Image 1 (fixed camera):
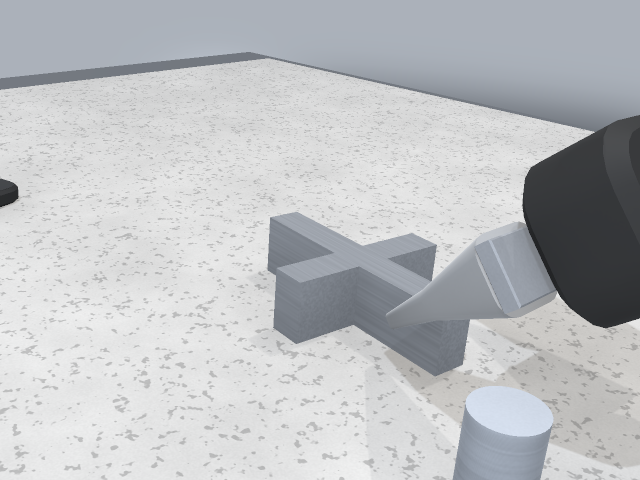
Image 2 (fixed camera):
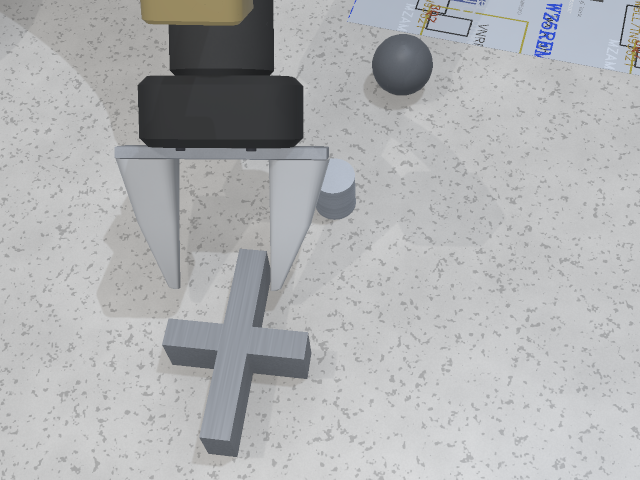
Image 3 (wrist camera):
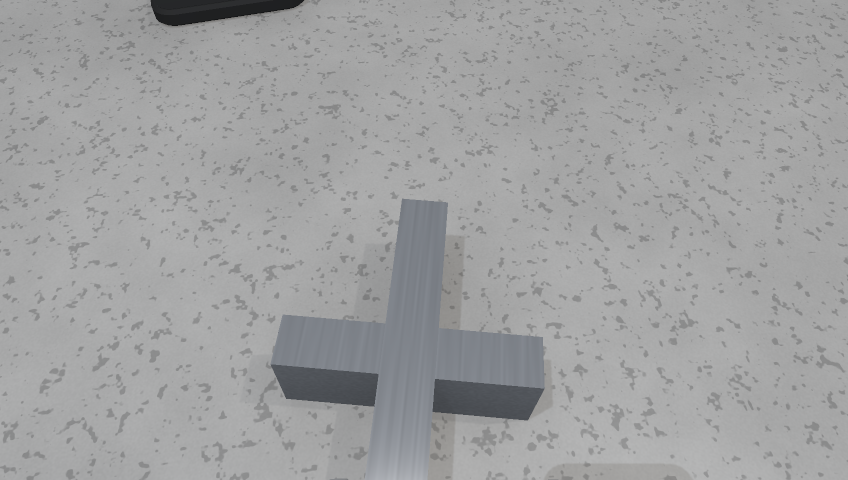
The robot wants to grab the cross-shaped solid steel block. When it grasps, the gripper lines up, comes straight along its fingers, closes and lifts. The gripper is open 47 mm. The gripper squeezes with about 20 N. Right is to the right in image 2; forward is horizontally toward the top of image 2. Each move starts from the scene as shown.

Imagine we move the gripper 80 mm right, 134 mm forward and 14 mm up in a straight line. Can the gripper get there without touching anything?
No

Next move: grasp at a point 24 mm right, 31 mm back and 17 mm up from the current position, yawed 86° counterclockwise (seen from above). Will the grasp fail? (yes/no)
yes

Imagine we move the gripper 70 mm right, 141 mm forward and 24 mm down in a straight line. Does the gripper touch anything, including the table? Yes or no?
Yes
